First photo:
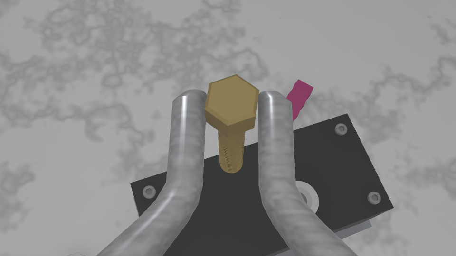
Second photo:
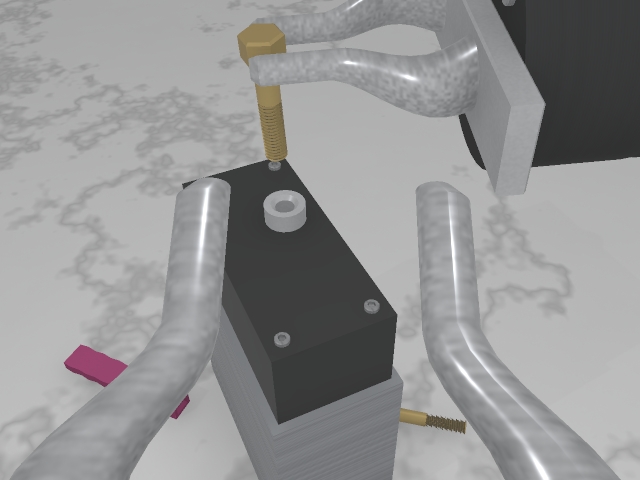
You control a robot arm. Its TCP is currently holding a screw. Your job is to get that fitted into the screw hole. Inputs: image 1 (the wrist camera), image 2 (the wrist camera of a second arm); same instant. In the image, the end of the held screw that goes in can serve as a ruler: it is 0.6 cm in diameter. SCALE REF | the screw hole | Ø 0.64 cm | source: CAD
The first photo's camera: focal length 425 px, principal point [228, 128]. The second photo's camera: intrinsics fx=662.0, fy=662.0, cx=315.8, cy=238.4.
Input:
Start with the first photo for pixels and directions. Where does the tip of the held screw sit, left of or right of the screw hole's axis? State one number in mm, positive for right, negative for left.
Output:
-25.6
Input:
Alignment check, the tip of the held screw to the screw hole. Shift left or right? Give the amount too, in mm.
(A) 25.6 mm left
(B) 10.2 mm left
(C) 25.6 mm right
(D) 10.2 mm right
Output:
C
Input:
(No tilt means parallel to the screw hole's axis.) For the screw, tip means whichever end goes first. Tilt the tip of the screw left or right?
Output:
Left
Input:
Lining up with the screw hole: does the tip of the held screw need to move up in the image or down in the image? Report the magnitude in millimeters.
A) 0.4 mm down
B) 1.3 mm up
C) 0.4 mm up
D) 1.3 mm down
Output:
D
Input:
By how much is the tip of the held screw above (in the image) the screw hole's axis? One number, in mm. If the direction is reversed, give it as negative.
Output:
1.3
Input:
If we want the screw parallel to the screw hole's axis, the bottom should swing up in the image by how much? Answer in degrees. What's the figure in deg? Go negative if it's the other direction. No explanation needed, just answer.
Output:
2
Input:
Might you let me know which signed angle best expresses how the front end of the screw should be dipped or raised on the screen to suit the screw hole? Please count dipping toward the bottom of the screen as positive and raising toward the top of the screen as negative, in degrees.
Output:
-2°
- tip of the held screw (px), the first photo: [231, 162]
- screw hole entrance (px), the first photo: [298, 200]
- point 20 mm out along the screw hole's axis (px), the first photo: [313, 186]
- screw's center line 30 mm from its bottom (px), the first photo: [231, 109]
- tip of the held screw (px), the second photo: [276, 154]
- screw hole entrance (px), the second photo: [284, 203]
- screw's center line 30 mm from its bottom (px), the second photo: [263, 52]
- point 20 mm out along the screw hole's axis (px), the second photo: [281, 153]
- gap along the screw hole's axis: 38.2 mm
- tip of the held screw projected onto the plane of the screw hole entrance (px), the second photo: [284, 258]
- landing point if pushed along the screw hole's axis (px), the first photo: [223, 195]
